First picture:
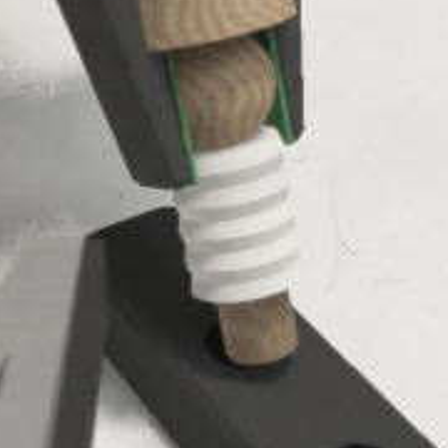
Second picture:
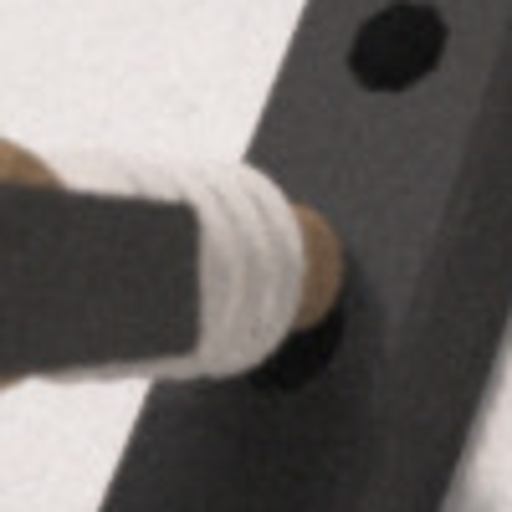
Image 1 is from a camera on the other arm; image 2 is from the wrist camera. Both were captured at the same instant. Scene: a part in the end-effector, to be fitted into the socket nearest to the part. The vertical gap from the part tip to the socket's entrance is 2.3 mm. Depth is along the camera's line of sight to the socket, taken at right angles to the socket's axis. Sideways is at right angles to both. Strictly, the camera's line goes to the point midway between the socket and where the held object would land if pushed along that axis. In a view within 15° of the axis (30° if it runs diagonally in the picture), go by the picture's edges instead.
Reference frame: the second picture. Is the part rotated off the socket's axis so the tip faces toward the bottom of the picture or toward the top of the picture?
up
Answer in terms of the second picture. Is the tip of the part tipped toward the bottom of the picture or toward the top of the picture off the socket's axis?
up
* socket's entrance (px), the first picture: (239, 341)
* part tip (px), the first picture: (263, 348)
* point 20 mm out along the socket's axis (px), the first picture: (252, 236)
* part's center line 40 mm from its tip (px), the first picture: (209, 79)
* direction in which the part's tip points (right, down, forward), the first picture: [0.19, 0.96, 0.22]
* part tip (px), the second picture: (290, 267)
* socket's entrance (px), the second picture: (288, 332)
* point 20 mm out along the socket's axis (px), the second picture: (167, 218)
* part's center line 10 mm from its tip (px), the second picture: (219, 266)
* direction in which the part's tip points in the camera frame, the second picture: [0.67, 0.00, 0.74]
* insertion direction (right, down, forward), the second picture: [0.56, 0.44, 0.70]
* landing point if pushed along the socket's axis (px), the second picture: (303, 280)
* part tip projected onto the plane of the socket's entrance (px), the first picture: (261, 360)
